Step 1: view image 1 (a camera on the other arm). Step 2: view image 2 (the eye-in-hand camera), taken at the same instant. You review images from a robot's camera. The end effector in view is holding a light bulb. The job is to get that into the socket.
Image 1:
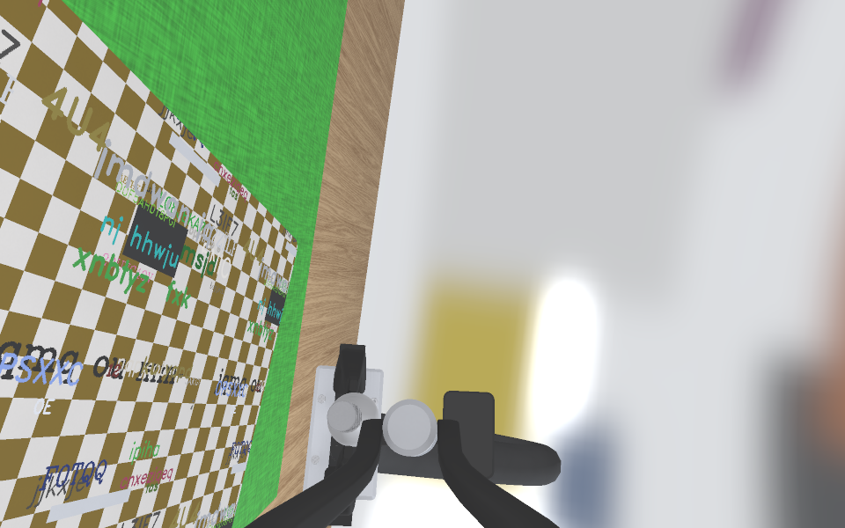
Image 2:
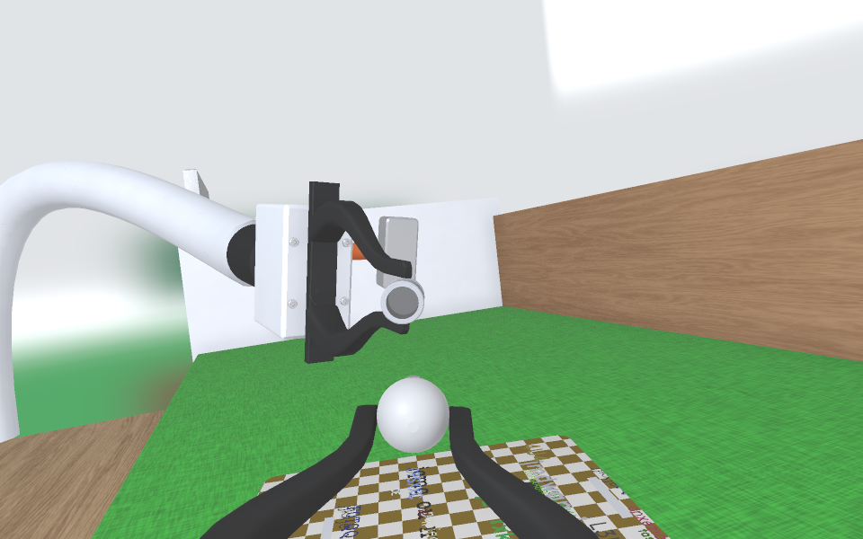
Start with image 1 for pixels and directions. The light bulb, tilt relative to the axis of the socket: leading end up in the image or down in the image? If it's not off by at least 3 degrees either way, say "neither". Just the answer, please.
neither
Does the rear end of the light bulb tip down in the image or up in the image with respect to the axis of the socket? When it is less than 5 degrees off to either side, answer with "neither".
neither
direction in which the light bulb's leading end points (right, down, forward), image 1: [-0.06, -0.34, -0.94]
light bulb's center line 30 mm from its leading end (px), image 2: [413, 419]
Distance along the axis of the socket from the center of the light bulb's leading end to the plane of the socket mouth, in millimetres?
Unclear at this size: roughly 6 to 26 mm. A closer look would settle it.
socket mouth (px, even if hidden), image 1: [414, 430]
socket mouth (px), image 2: [402, 302]
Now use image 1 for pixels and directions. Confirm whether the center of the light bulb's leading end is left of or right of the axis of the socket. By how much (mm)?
left, 29.5 mm
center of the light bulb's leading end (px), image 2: [413, 391]
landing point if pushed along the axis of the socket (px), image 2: [414, 379]
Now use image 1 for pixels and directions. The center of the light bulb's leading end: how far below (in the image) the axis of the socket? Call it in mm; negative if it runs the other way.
-6.4
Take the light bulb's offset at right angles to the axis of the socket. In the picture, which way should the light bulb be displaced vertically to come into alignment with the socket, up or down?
Down
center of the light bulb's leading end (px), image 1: [341, 415]
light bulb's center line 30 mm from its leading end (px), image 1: [355, 419]
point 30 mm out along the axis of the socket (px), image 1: [419, 434]
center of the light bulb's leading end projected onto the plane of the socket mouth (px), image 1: [332, 412]
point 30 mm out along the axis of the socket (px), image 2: [398, 313]
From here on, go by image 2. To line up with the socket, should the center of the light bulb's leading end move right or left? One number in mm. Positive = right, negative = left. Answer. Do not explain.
-4.7
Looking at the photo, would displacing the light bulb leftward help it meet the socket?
Yes
